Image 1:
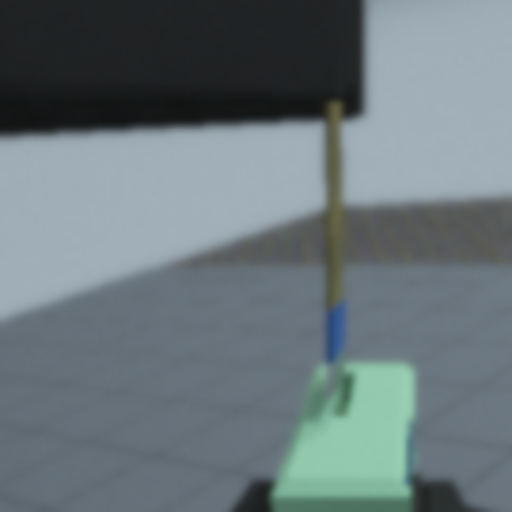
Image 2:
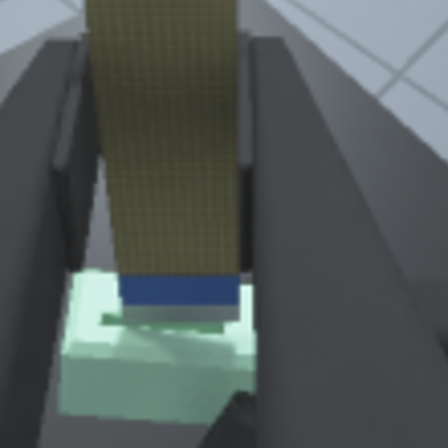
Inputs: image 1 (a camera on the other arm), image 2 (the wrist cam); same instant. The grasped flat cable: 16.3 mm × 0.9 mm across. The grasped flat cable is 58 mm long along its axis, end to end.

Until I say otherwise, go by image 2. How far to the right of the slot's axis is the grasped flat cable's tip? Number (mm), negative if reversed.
2
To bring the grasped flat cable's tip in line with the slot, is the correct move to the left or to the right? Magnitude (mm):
2 mm left
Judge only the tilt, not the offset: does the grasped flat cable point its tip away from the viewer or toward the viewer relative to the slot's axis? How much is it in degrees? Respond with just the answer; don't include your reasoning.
0.0°
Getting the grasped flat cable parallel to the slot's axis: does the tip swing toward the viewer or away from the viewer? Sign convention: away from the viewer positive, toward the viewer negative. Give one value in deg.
0.0
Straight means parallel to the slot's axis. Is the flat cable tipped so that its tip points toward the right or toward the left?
Its tip points toward the right.
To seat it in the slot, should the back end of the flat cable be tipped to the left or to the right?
right
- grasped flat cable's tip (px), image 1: (336, 384)
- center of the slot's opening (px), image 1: (344, 392)
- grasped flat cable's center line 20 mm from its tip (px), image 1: (334, 221)
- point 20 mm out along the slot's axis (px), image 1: (338, 236)
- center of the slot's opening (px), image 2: (162, 323)
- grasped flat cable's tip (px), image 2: (181, 320)
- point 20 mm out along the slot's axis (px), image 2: (177, 229)
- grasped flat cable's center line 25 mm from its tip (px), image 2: (173, 195)
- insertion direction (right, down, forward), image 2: [-0.14, 0.79, 0.59]
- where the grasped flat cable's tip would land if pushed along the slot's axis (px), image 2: (180, 328)
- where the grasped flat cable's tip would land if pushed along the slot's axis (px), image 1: (337, 398)
